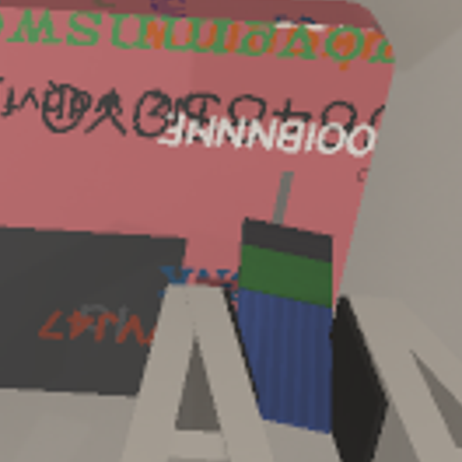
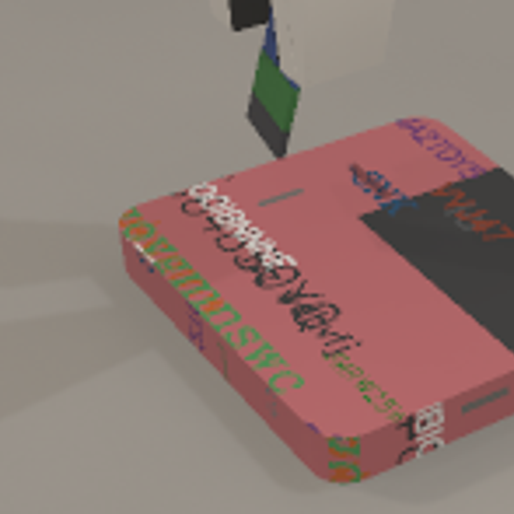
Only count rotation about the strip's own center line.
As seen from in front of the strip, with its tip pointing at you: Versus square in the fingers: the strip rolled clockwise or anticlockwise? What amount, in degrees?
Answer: anticlockwise, 3°
